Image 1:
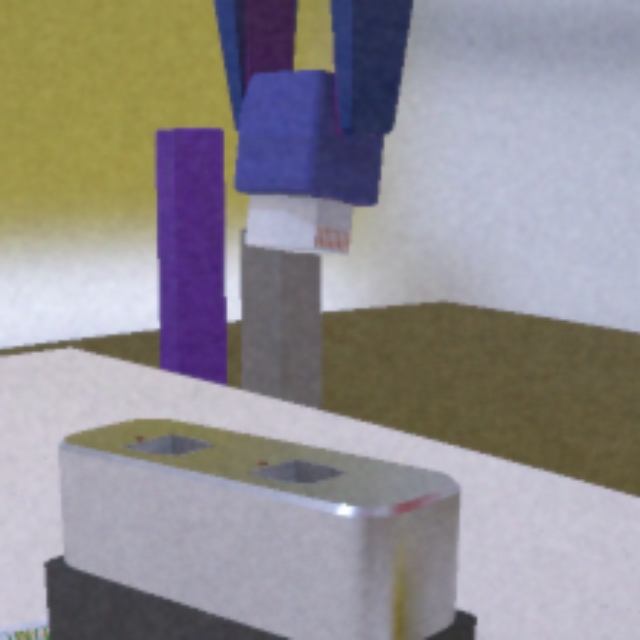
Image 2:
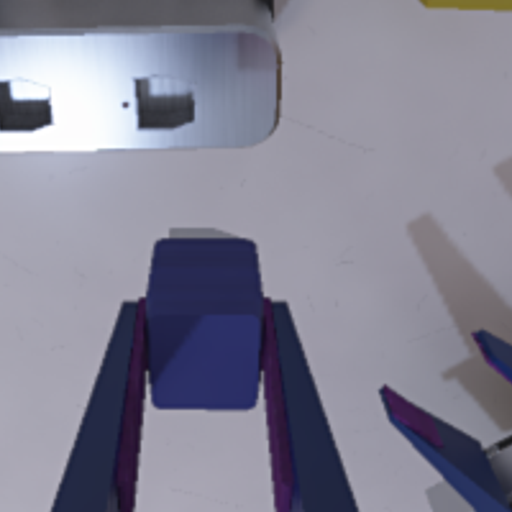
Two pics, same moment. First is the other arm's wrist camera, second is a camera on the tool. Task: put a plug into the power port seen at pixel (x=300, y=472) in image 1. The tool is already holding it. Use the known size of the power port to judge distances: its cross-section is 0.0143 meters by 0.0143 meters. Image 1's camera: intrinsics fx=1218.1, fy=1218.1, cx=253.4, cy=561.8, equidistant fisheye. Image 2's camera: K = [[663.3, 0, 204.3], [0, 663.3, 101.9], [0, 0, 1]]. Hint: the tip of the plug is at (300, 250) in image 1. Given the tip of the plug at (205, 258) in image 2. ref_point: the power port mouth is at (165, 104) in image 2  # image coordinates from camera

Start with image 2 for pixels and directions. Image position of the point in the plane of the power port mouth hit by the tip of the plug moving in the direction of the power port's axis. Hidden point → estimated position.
(205, 143)
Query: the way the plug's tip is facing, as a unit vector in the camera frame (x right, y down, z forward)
[0.01, -0.31, 0.95]
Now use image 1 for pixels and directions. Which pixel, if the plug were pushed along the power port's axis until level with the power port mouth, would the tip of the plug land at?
(300, 493)
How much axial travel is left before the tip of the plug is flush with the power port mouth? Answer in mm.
44.4 mm
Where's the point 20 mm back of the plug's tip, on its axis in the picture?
(311, 139)
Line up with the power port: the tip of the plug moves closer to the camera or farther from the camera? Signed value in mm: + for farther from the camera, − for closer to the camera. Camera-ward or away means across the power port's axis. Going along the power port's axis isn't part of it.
+15.1
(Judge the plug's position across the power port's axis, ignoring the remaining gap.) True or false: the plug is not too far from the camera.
True
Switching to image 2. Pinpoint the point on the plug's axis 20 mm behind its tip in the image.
(204, 321)
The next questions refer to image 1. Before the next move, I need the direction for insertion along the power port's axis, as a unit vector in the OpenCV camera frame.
[0.01, 0.95, 0.33]
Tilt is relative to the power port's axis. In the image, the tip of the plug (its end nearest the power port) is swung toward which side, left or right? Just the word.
left
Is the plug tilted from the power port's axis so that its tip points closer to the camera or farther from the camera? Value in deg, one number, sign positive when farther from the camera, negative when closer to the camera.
-7
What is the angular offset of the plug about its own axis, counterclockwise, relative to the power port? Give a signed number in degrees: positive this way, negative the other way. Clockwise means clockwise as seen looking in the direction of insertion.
-1
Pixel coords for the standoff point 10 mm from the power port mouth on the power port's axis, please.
(300, 422)
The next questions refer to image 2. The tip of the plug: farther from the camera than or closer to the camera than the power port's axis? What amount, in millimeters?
10.8 mm farther
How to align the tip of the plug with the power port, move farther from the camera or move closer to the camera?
closer
